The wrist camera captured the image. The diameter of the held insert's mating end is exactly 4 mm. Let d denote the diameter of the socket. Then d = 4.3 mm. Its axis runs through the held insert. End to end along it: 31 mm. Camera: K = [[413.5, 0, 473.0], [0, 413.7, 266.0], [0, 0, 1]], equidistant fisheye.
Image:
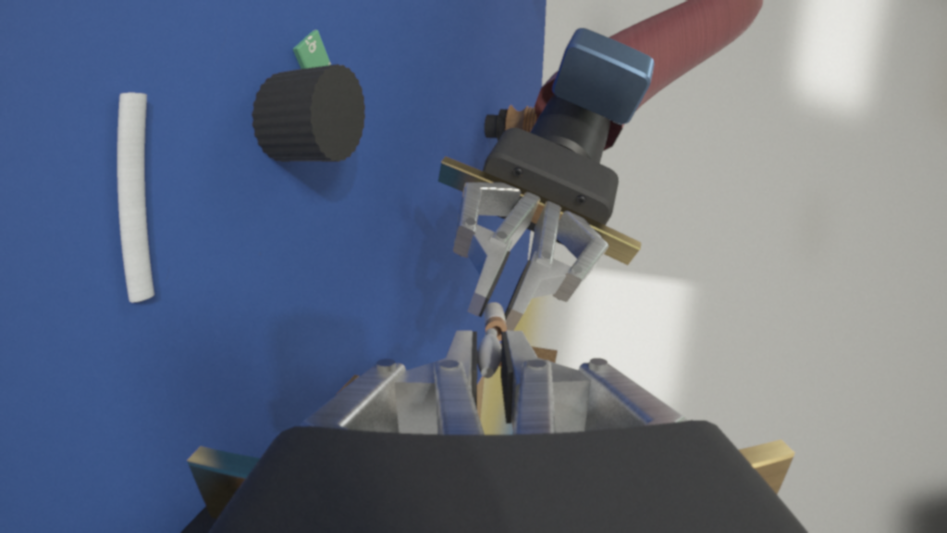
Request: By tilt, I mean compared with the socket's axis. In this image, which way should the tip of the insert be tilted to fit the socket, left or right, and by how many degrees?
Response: Left, 4 degrees
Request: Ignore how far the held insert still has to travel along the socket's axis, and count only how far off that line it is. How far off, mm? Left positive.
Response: 1.9 mm
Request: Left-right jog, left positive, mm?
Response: -1.9 mm
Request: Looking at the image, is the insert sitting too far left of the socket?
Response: Yes
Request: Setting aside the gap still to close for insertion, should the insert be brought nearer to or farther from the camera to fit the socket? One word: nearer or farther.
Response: farther
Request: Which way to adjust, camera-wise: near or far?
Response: Far.
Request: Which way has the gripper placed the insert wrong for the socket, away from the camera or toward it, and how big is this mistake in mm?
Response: Toward the camera, 1.9 mm.
